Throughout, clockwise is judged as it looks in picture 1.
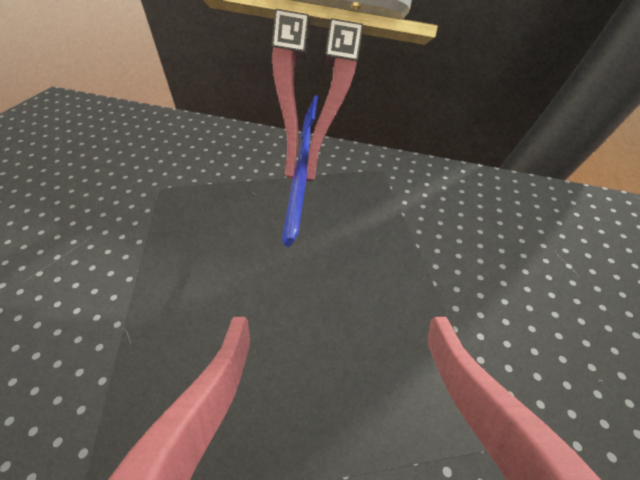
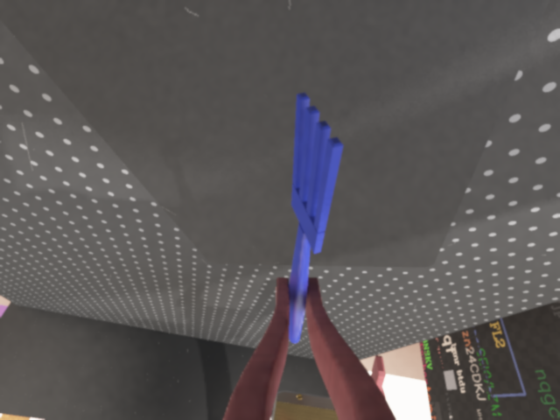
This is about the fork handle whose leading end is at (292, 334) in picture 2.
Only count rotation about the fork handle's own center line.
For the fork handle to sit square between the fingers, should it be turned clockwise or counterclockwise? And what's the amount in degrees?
18° counterclockwise
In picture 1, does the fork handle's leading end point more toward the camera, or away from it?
Toward
